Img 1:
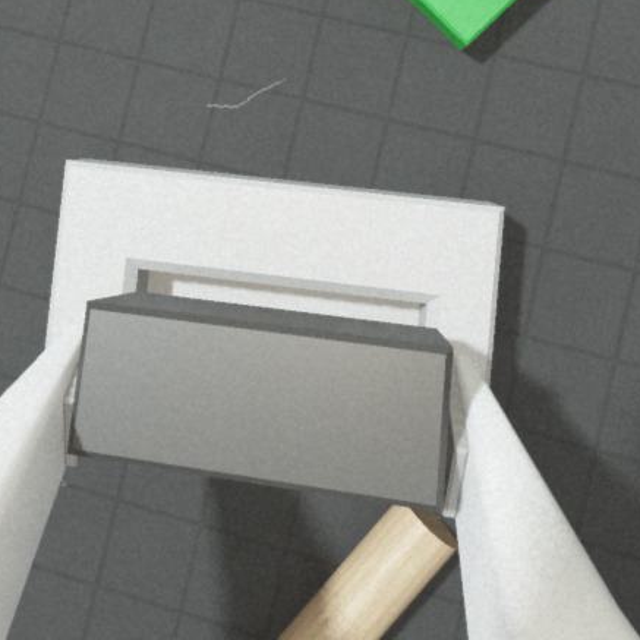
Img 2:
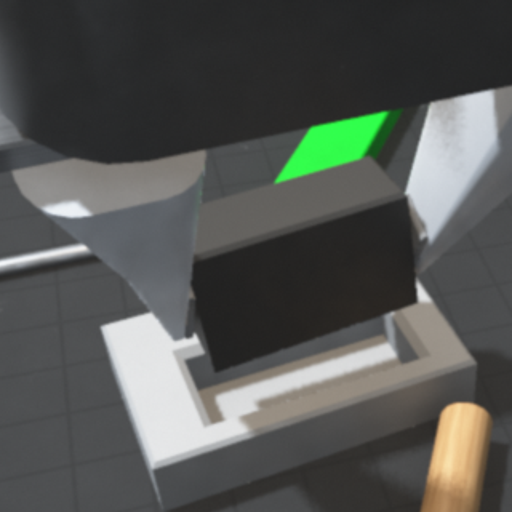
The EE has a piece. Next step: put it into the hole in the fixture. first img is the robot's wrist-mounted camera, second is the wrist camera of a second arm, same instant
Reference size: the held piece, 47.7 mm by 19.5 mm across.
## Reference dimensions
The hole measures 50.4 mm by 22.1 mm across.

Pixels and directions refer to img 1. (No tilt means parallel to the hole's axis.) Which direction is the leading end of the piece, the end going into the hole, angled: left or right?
right

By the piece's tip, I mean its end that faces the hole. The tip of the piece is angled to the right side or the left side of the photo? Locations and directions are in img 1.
It is angled to the right side.

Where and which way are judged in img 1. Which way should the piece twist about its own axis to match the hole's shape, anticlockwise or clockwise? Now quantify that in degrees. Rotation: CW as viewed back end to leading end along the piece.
0°

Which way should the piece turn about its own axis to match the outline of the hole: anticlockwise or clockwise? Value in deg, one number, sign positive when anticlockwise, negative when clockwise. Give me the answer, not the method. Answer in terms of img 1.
0

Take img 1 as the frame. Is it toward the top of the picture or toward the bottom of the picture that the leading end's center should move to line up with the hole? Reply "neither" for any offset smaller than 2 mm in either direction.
neither

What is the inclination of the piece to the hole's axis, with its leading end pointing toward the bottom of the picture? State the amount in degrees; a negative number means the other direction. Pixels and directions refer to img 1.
+7

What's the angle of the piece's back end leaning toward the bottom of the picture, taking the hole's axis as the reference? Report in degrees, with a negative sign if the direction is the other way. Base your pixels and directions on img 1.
-7
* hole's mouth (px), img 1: x=273, y=353
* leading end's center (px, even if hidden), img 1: x=277, y=371
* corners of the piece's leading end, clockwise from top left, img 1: x=144, y=297, x=429, y=333, x=421, y=452, x=130, y=409
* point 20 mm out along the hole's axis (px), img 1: x=265, y=383
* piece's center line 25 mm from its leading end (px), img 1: x=259, y=396
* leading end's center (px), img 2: x=305, y=316
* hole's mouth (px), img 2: x=302, y=353
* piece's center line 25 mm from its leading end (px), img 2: x=287, y=223
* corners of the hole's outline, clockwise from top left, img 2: x=182, y=353, x=382, y=295, x=420, y=352, x=210, y=418
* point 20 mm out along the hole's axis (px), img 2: x=296, y=288
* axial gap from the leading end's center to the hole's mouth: 11.4 mm
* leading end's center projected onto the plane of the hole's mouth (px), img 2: x=308, y=352
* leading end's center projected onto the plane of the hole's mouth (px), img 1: x=281, y=355
